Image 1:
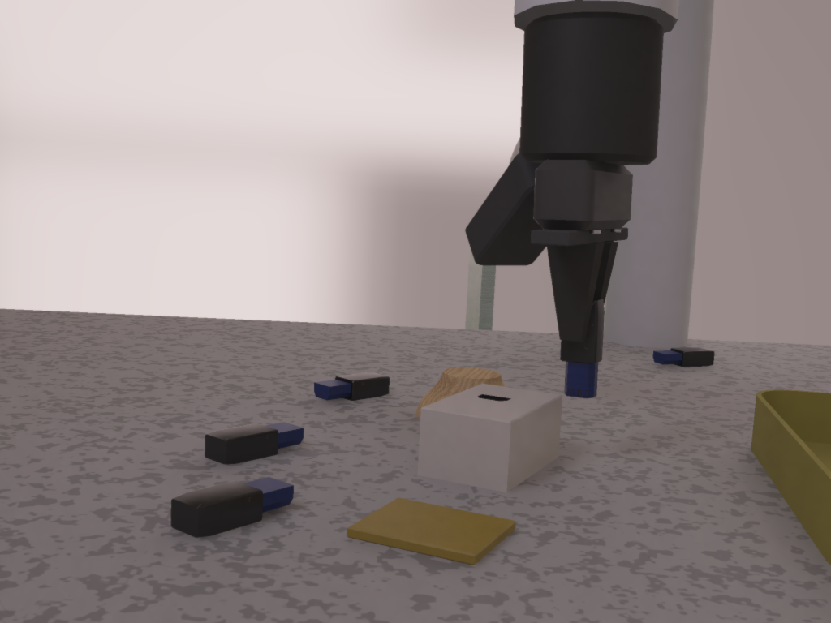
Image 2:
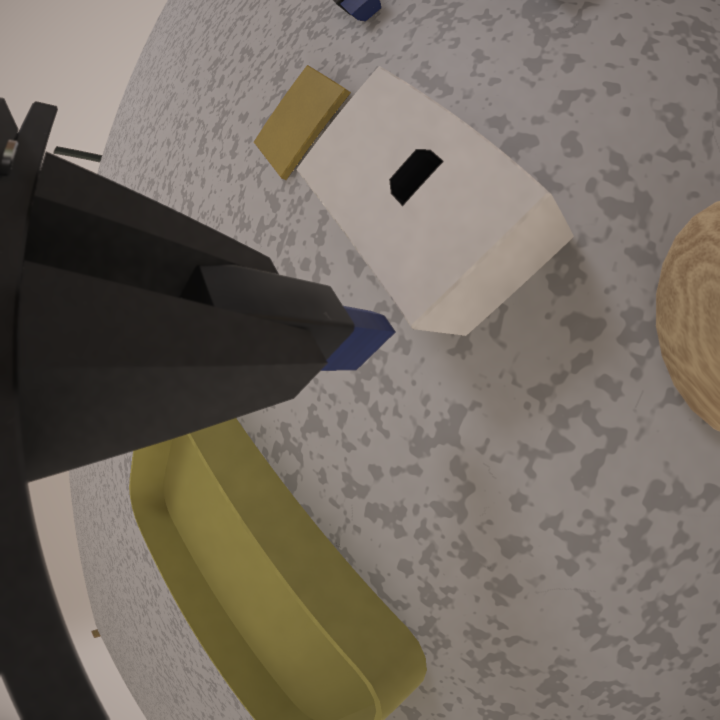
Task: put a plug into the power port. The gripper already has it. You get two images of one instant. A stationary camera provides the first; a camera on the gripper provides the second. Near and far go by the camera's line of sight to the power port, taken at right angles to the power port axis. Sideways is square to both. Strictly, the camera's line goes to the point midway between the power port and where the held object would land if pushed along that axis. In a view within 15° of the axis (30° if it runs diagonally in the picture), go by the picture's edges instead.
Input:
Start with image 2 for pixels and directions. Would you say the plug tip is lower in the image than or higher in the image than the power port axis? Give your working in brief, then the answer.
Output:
Tip at [367, 338], power port at [412, 173]
Gap along the axis ≈ 1.8 mm
Pushed straight in, it lands at [372, 338]
Its miss has a component of 171.2 px down in the image
Scale that way ≈ 4.23 px/mm
Offset = 171.2 / 4.23 = 40.5 mm
Answer: Lower

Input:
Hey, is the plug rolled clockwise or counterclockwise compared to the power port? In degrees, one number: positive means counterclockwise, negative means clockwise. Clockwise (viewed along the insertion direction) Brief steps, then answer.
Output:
Across its tip, its midline runs from [359, 324] to [376, 352]
Matched to the power port, that would run from [359, 324] to [376, 352]
So it's rolled about 0°
Answer: 0
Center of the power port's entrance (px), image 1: [493, 397]
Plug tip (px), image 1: [579, 395]
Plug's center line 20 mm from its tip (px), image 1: [581, 353]
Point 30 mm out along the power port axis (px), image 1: [497, 333]
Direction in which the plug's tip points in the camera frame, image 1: [-0.03, 0.99, 0.12]
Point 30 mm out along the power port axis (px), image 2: [323, 117]
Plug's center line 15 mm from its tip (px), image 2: [323, 334]
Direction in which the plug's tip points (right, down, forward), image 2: [0.62, 0.01, 0.79]
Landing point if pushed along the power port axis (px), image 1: [579, 399]
